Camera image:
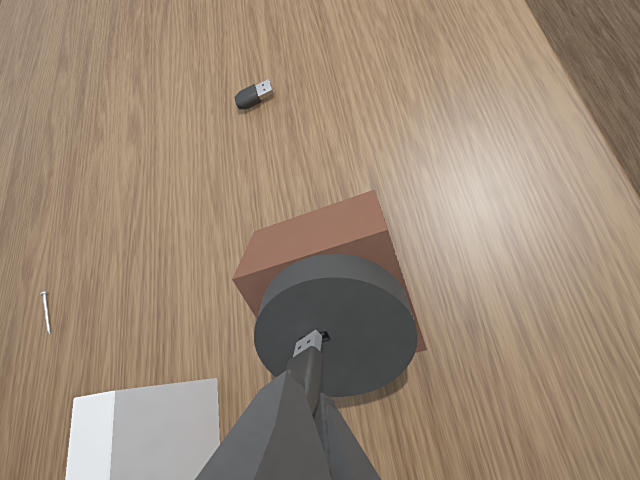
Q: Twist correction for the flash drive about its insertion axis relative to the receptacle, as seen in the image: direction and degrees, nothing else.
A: clockwise 20°

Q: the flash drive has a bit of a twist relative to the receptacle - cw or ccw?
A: ccw

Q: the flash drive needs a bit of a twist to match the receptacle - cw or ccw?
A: cw

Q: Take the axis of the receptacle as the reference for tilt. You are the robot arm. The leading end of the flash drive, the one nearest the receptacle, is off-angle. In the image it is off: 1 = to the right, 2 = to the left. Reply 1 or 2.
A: 1

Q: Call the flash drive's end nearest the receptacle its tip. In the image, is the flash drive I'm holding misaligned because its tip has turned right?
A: Yes

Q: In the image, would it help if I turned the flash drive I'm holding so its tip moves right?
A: No

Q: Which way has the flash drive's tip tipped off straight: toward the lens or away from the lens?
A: Away from the lens, by 6°.

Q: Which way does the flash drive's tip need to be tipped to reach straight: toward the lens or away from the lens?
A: Toward the lens, by 6°.

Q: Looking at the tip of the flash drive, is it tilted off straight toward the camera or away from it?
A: Away

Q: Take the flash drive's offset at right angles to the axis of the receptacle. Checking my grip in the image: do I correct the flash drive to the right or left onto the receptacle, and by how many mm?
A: Right, 2 mm
